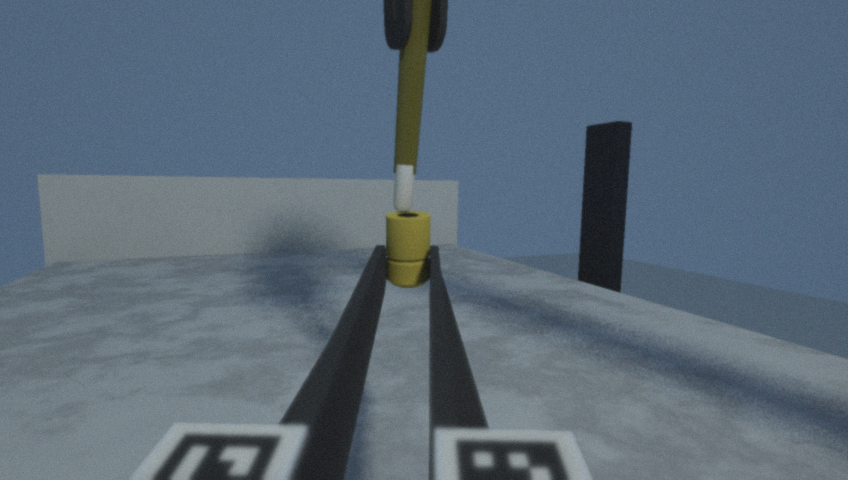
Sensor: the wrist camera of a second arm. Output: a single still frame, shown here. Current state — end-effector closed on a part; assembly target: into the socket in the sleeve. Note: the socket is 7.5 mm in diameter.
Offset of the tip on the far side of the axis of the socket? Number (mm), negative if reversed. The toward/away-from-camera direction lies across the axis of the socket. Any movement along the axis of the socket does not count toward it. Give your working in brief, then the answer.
Tip at [402, 210], socket at [408, 215]
Gap along the axis ≈ 0.4 mm
Pushed straight in, it lands at [402, 211]
Its miss has a component of 3.7 px farther from the camera
Scale that way ≈ 0.56 px/mm
Offset = 3.7 / 0.56 = 6.6 mm
=> 6.6
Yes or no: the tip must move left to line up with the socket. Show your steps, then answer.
Tip at [402, 210], socket at [408, 215]
Gap along the axis ≈ 0.4 mm
Pushed straight in, it lands at [402, 211]
Its miss has a component of 5.8 px left
Scale that way ≈ 2.89 px/mm
Offset = 5.8 / 2.89 = 2.0 mm
=> no
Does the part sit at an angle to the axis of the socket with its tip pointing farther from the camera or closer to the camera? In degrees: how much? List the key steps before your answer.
If it were straight, the part would be seen about 79° from end-on
It's seen about 84° from end-on
Its back end leans 84 - 79 = 5° farther from the camera, so its tip points closer to the camera
=> 5° closer
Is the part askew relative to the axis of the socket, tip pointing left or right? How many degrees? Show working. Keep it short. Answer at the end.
Tip at [402, 210]
50 mm back along its center line: [412, 61]
If it were straight, that would be at [401, 58]
The difference has a component of 11.2 px right
At about 3.03 px/mm, that's 11.2 / 3.03 = 3.7 mm
Its back end leans asin(3.7 / 50) = 4° that way, so its tip points left
=> 4° left
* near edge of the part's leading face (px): [402, 211]
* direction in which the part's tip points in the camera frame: [-0.07, 0.98, 0.16]
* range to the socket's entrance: 14.8 cm
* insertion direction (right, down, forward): [0.00, 0.97, 0.24]
